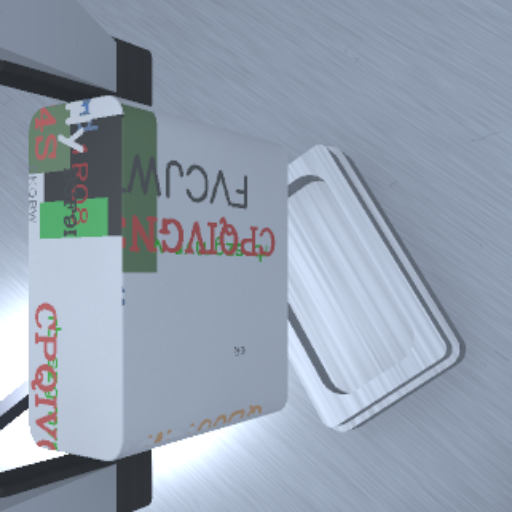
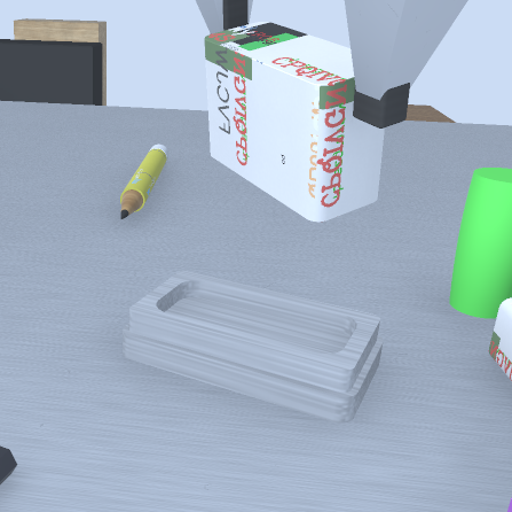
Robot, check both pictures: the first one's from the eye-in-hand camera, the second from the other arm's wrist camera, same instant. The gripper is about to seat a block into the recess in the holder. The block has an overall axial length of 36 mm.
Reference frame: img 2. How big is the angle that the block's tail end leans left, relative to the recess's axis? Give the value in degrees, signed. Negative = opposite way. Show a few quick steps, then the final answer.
Leading end at [287, 174]
30 mm back along its center line: [288, 72]
If it were straight, that would be at [298, 67]
The difference has a component of 9.6 px left
At about 3.78 px/mm, that's 9.6 / 3.78 = 2.5 mm
Its tail end leans asin(2.5 / 30) = 5° that way, so its leading end points right
So: 5

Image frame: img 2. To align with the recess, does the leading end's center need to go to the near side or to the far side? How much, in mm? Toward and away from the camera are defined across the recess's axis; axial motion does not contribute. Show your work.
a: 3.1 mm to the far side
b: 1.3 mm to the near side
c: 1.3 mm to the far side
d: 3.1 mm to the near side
Img 2: leading end at [287, 174], recess at [254, 313]
Img 1: leading end at [245, 276], recess at [324, 281]
Let g be the gap along the axis, d the offset away from img 2's camera, and s the offset to the right in img 2
s ≈ 5.6 mm
In img 2 it looks 41.0 mm out along the axis: 0.9 g + 0.43 d - 0.01 s = 41.0
In img 1 it looks 3.5 mm across the axis (down is positive): -0.91 d + 0.42 s = 3.5
Solving: g = 46.2 mm, d = -1.3 mm
So: c

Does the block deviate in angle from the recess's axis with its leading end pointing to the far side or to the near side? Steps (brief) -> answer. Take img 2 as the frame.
If it were straight, the block would be seen about 76° from end-on
It's seen about 63° from end-on
Its tail end leans 76 - 63 = 13° to the near side, so its leading end points to the far side
So: far side

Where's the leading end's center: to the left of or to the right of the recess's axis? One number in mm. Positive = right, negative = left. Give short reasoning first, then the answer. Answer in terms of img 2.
Leading end at [287, 174], recess at [254, 313]
Gap along the axis ≈ 46.2 mm
Pushed straight in, it lands at [271, 317]
Its miss has a component of 17.8 px right
Scale that way ≈ 3.19 px/mm
Offset = 17.8 / 3.19 = 5.6 mm
So: 5.6

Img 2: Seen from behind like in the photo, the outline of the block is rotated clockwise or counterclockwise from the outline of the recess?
clockwise

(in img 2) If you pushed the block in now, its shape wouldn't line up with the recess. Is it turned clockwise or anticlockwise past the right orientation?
It's turned clockwise past it.
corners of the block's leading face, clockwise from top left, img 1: [205, 150], [288, 140], [288, 413], [205, 403]
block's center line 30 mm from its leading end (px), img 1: [111, 277]
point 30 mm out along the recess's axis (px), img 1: [270, 266]
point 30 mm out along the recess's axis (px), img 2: [262, 224]
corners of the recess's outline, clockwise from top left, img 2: [148, 308], [188, 277], [361, 318], [337, 358]
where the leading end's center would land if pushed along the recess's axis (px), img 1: [335, 297]
